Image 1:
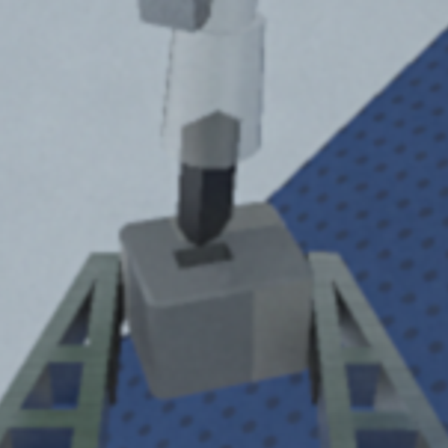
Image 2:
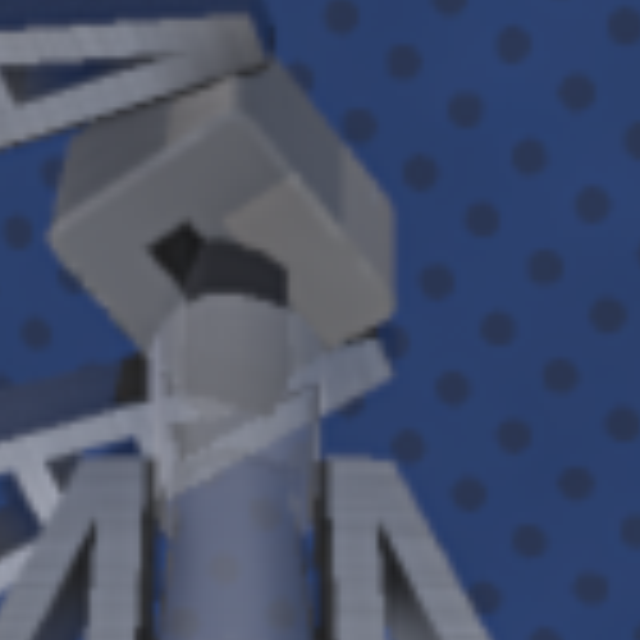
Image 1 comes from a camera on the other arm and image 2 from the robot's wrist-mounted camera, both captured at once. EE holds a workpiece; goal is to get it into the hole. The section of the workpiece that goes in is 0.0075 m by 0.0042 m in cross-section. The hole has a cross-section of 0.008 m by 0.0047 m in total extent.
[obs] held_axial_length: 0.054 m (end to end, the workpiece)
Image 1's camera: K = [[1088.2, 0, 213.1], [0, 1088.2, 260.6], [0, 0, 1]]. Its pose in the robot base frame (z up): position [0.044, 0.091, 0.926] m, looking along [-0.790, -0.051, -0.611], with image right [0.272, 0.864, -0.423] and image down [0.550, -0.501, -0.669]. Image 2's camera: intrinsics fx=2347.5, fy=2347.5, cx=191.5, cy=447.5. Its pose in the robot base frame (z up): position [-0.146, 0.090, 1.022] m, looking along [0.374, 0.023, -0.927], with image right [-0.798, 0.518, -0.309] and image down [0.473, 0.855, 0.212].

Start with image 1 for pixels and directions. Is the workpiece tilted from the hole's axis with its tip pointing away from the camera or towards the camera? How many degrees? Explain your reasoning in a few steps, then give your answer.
If it were straight, the workpiece would be seen about 56° from end-on
It's seen about 57° from end-on
Its rear end leans 57 - 56 = 1° away from the camera, so its tip points towards the camera
Final answer: 1° towards
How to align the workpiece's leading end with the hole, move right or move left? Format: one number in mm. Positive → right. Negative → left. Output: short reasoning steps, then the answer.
Tip at (203, 238), hole at (203, 255)
Gap along the axis ≈ 0.4 mm
Pushed straight in, it lands at (203, 240)
Its miss has a component of 0.5 px right
Scale that way ≈ 7.01 px/mm
Offset = 0.5 / 7.01 = 0.1 mm
Final answer: -0.1
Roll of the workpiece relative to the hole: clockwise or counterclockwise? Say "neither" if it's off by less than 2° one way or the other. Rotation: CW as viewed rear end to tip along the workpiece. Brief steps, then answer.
Across its tip, its midline runs from (196, 234) to (209, 241)
Matched to the hole, that would run from (200, 233) to (205, 242)
So it's rolled about 32° counterclockwise
Final answer: Counterclockwise
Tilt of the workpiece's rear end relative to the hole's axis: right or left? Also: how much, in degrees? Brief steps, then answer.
Tip at (203, 238)
30 mm back along its center line: (217, 42)
If it were straight, that would be at (199, 43)
The difference has a component of 18.2 px right
At about 7.79 px/mm, that's 18.2 / 7.79 = 2.3 mm
Its rear end leans asin(2.3 / 30) = 4° that way, so its tip points left
Final answer: 4° right
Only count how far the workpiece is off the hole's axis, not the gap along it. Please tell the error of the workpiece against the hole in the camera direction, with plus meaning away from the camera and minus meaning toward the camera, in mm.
+3.8 mm
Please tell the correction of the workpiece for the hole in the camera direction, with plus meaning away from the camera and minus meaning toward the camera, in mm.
-3.8 mm
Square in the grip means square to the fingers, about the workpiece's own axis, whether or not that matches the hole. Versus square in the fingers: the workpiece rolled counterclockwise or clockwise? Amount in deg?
21° clockwise
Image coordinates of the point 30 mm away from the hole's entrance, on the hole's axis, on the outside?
(199, 58)
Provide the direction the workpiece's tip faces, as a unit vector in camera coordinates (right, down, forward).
[-0.07, 0.82, 0.56]
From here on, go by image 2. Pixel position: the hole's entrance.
(194, 267)
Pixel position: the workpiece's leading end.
(236, 256)
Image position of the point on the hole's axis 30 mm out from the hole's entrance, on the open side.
(172, 466)
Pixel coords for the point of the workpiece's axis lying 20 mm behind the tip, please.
(236, 397)
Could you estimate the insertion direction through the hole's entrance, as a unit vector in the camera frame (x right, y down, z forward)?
[0.06, -0.56, 0.83]
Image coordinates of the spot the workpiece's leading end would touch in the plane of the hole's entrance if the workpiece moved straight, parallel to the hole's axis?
(236, 254)
